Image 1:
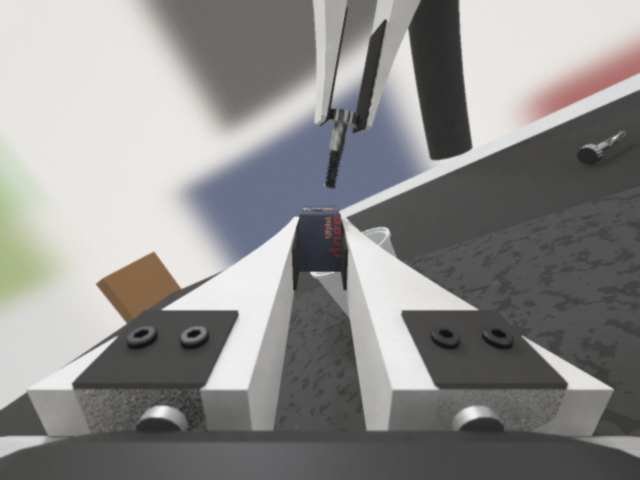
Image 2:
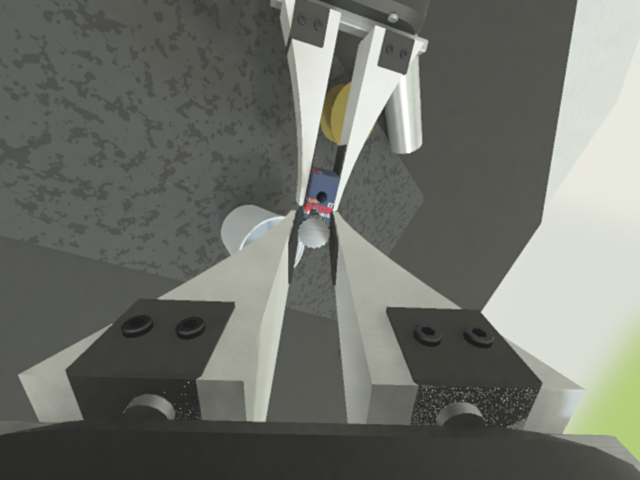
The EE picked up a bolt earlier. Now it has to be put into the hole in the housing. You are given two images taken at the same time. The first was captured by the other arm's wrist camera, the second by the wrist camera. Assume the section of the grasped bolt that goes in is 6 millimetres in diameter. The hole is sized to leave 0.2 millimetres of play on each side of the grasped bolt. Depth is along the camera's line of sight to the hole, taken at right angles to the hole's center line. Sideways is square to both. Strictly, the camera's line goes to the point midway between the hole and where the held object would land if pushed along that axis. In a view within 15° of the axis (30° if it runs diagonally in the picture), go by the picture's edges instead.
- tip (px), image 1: (329, 188)
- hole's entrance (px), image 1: (320, 210)
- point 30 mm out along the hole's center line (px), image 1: (320, 134)
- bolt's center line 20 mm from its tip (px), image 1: (338, 140)
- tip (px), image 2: (314, 213)
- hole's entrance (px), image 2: (321, 197)
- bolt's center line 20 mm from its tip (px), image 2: (314, 225)
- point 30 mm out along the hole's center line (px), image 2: (333, 214)
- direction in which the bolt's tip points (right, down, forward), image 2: [-0.01, -0.37, 0.93]
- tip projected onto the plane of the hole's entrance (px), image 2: (312, 208)
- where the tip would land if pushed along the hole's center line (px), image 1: (329, 208)
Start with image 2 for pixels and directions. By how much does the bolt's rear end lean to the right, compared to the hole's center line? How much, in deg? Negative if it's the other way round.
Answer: -7
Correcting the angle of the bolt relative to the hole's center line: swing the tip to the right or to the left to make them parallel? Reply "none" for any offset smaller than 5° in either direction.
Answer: left
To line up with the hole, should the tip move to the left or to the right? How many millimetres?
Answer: 7.9 mm right
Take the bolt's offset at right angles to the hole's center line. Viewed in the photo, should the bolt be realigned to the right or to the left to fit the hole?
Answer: Right
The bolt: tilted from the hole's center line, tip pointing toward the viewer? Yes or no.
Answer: no
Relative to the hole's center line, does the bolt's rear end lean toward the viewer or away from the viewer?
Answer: toward
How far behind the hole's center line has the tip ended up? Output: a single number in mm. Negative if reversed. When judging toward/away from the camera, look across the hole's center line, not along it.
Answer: 2.8
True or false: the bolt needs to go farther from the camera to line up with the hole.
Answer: False
